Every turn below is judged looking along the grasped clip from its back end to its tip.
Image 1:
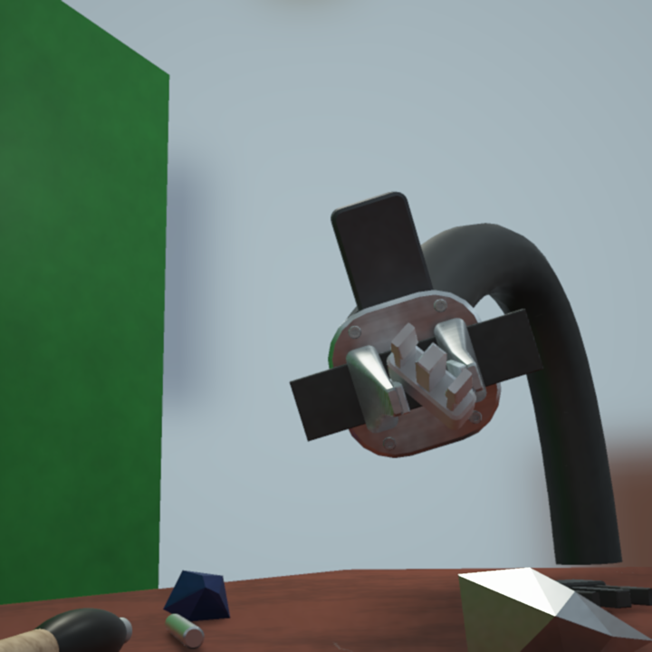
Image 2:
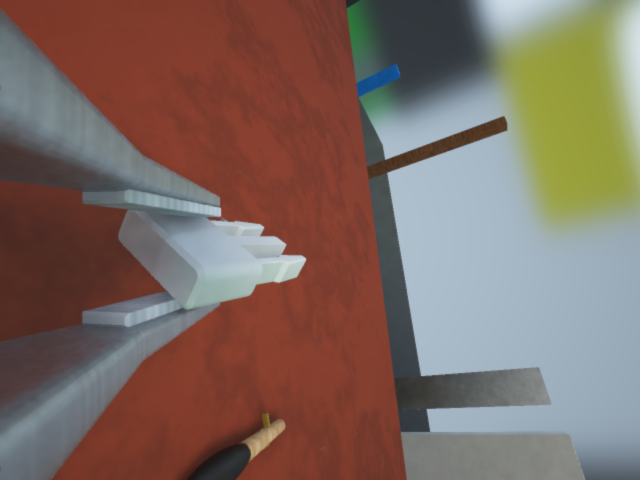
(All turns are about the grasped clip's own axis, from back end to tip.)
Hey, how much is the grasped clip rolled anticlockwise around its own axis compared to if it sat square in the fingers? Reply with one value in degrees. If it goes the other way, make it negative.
-31.7
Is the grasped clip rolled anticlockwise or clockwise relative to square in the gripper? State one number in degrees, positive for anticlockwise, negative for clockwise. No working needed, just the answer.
-31.7
